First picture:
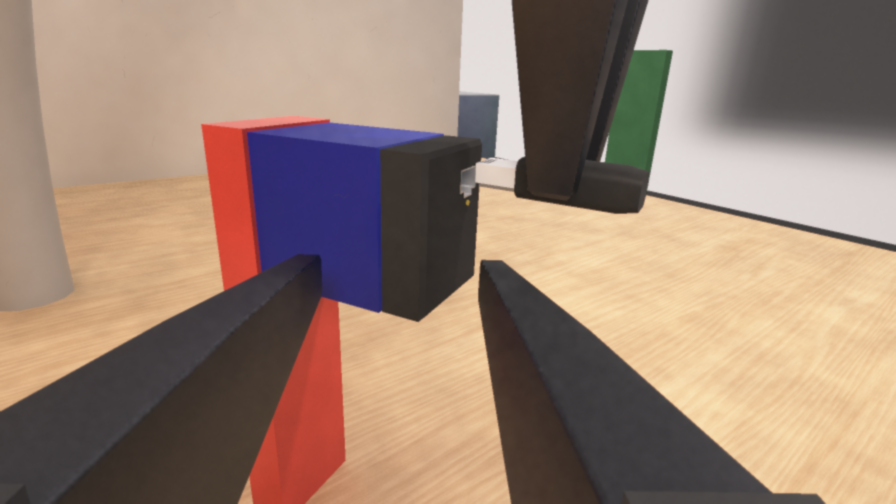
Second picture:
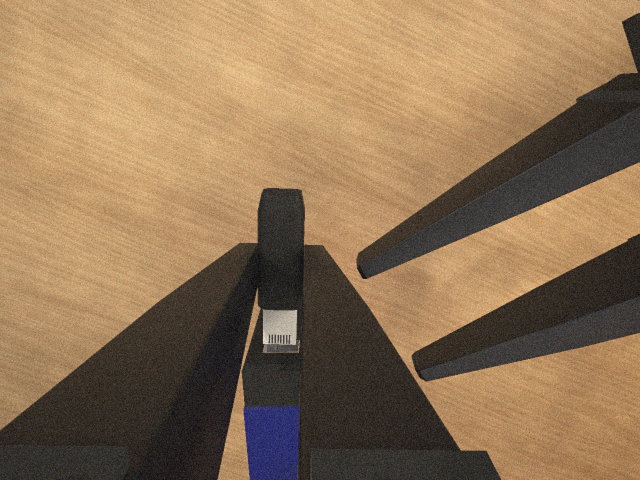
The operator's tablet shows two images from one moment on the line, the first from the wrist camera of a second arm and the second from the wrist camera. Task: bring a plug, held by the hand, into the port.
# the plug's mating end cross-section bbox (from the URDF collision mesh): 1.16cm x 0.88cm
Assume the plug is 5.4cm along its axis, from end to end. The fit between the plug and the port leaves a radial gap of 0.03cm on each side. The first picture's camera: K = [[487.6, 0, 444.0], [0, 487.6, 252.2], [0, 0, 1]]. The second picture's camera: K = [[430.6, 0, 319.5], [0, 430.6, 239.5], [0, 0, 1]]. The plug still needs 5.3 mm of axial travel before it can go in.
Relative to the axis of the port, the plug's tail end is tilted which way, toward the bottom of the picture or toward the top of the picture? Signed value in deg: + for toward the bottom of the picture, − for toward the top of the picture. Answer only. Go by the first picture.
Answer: 1
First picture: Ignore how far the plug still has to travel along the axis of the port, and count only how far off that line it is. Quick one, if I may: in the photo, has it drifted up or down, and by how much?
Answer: Up, 4.0 mm
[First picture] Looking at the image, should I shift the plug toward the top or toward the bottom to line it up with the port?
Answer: Shift it toward the bottom of the image.
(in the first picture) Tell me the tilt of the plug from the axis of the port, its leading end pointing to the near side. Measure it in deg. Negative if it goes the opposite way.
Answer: -3
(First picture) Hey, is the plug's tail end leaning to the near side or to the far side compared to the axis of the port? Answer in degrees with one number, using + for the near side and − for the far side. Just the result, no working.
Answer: 3
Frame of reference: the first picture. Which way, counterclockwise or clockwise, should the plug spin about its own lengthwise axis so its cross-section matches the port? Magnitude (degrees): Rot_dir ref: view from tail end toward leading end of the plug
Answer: Clockwise, 2°
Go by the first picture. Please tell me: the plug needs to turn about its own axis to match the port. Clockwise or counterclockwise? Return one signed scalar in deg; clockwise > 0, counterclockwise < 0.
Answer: 2
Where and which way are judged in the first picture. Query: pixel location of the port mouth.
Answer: (468, 179)
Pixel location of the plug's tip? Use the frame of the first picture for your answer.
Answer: (482, 169)
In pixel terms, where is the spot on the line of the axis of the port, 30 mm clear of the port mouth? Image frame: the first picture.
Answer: (550, 190)
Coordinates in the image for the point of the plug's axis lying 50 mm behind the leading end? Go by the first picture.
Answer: (630, 190)
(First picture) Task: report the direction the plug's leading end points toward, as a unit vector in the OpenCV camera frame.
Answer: [-0.86, -0.20, 0.46]
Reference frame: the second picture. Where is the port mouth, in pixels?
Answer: (281, 346)
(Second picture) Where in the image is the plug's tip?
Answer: (279, 339)
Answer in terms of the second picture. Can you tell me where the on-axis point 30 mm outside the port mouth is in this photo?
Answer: (277, 271)
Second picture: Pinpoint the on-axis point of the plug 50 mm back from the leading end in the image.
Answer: (281, 203)
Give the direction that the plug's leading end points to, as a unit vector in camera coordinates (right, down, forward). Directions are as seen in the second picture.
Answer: [-0.04, 0.95, 0.31]
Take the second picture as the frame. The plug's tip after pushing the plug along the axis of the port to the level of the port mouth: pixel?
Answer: (280, 352)
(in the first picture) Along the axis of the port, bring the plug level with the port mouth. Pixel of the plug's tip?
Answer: (469, 167)
